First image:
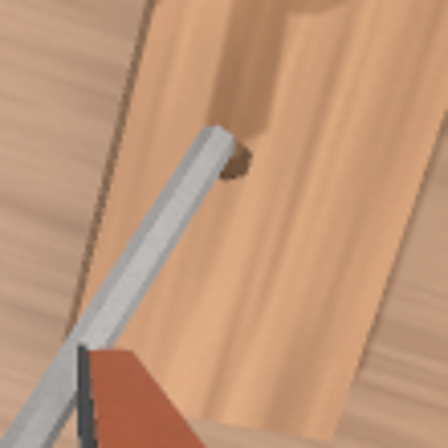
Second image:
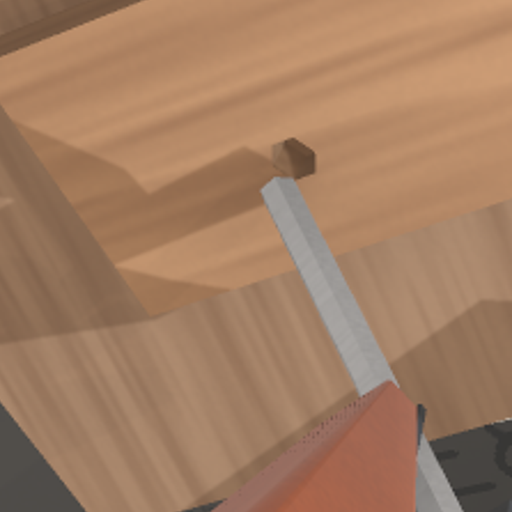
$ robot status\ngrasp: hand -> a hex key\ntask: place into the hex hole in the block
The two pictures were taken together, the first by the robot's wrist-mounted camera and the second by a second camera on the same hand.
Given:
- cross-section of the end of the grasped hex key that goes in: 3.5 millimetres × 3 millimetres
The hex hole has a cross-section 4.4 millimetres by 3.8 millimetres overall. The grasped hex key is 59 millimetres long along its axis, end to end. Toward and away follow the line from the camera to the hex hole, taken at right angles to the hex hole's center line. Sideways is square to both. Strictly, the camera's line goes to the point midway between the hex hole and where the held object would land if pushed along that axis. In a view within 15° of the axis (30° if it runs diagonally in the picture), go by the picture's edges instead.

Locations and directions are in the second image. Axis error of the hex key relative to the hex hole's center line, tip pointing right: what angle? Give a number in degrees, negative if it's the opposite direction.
-34

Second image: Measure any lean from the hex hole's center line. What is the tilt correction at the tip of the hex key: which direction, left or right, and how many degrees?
Right, 34°

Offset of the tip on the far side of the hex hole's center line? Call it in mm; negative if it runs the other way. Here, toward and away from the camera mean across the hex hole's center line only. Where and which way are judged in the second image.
3.0

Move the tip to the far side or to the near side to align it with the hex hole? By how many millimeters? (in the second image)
near side, 3.0 mm

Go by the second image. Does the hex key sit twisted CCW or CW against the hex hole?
It sits twisted 13° CCW.

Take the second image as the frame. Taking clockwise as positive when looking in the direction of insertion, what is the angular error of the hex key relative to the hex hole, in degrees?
-13°
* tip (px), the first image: (218, 138)
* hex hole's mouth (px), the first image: (229, 160)
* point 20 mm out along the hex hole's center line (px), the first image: (260, 263)
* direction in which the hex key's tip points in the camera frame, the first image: [0.49, -0.65, 0.58]
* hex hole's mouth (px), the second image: (293, 159)
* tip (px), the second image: (278, 189)
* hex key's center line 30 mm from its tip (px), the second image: (398, 430)
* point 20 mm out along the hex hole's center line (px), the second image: (228, 288)
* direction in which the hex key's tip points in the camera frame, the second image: [-0.43, -0.72, 0.54]
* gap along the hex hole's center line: 1.0 mm
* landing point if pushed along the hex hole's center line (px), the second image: (281, 183)
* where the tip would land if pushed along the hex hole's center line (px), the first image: (217, 133)

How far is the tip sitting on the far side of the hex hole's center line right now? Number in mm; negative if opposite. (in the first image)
-2.9

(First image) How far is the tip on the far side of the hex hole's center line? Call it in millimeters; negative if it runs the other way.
-2.9
